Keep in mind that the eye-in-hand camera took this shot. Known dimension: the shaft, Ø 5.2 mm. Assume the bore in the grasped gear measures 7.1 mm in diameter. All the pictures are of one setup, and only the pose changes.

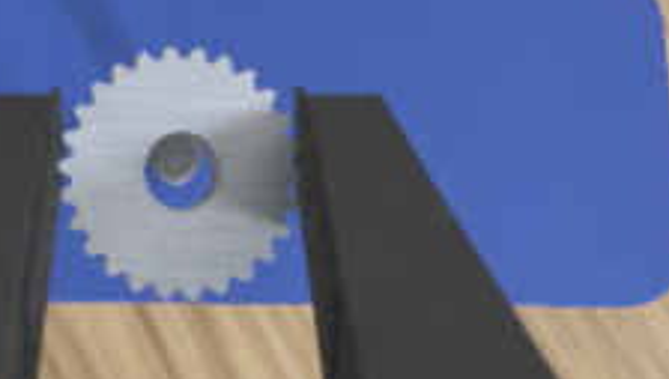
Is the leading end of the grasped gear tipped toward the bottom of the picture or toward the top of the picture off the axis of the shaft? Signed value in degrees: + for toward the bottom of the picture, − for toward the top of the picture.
-0.2

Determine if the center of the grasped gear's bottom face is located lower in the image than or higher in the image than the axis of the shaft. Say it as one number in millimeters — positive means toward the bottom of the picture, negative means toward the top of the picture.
2
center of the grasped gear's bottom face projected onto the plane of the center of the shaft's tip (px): (174,172)

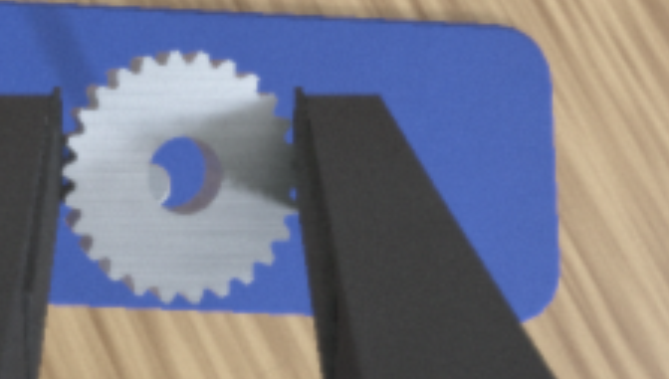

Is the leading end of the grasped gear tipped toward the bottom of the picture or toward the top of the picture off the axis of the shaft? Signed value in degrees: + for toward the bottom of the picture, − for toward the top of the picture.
-5.0

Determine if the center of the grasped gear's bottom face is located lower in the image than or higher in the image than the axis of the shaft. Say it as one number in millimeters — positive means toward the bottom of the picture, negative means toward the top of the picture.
-1
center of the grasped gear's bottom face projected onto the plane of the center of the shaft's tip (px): (149,174)

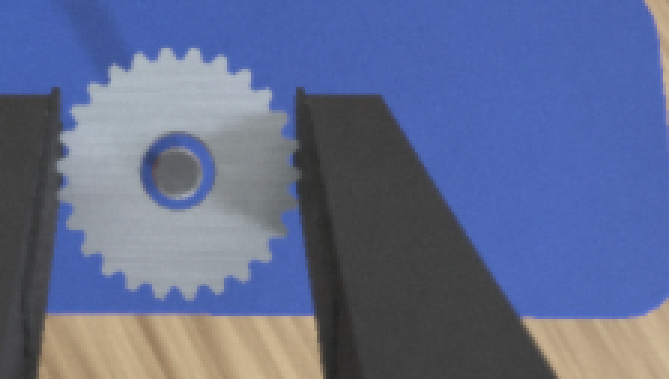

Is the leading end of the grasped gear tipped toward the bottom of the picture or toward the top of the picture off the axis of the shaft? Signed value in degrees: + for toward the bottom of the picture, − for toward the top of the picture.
0.0

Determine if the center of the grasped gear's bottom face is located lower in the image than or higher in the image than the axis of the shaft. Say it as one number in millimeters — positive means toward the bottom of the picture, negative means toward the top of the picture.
0
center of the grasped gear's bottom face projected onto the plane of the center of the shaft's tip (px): (177,173)

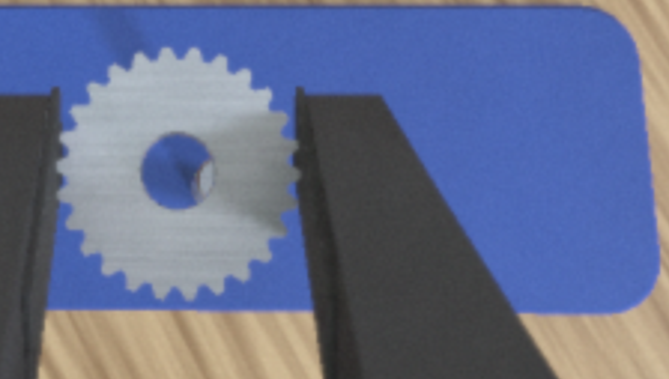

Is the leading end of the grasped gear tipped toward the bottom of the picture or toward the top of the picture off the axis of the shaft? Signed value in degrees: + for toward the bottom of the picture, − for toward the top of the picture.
-0.8

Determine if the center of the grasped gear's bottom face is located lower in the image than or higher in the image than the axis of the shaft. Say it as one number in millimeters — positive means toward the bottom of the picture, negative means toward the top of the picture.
0
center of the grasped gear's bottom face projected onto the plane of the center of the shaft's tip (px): (176,179)

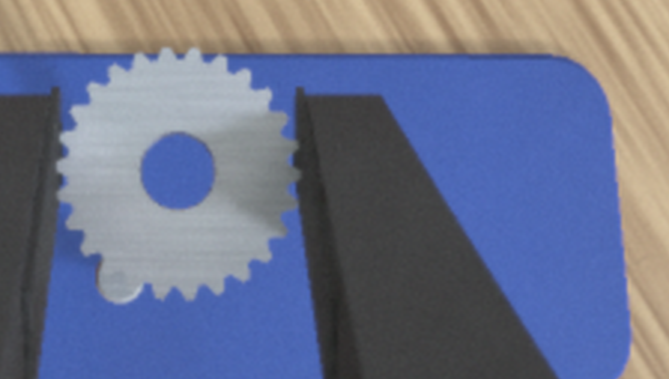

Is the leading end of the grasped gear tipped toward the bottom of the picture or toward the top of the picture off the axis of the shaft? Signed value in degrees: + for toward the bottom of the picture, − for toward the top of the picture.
0.0

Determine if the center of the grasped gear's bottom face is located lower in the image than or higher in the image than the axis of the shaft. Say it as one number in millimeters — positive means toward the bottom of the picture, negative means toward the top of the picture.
-10
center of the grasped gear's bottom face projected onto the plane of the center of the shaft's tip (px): (177,173)
